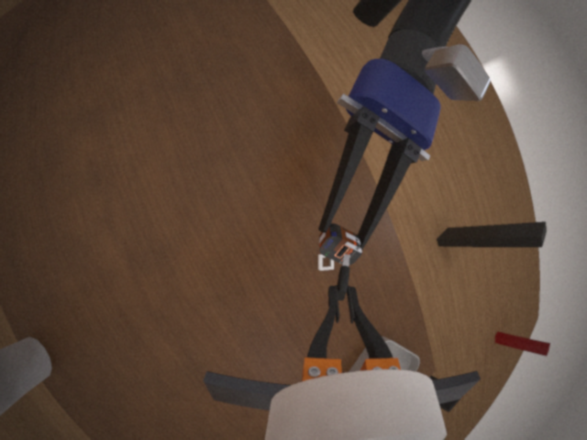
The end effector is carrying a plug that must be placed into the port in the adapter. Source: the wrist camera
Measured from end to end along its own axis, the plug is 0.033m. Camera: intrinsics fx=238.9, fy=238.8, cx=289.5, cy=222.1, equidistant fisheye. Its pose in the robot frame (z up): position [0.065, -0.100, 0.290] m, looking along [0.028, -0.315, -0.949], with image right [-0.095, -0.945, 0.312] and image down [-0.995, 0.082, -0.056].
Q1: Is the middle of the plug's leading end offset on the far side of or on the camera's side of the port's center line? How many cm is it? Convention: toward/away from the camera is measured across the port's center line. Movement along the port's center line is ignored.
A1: camera's side, 0.2 cm

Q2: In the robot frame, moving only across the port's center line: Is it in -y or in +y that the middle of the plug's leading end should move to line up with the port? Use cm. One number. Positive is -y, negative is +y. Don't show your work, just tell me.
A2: -0.1

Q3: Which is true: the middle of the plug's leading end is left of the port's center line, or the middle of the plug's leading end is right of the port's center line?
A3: right

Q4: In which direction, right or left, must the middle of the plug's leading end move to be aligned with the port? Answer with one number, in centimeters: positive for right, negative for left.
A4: -0.2

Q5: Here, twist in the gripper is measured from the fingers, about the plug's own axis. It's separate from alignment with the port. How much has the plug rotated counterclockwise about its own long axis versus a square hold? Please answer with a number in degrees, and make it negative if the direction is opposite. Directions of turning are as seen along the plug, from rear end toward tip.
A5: 1

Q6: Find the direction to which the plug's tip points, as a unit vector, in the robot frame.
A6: [0.61, -0.53, -0.59]
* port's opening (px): (342, 251)
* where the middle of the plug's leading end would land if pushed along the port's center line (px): (344, 249)

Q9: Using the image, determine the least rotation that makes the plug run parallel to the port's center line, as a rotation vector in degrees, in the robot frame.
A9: [9, 7, 3]
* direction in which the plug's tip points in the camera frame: [0.26, -0.62, 0.74]
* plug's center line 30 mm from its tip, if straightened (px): (349, 289)
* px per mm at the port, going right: 1.2

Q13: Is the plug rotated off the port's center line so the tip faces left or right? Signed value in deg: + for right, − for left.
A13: 11

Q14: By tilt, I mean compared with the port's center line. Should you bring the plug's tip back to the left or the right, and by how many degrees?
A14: The left, 11°
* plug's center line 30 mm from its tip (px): (341, 292)
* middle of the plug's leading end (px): (345, 259)
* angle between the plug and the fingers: 18°
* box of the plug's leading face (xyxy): [341, 253, 350, 265]

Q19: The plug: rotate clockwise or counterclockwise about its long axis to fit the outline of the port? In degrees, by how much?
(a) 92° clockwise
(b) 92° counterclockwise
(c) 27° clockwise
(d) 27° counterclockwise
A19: c

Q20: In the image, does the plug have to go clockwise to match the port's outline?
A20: Yes.
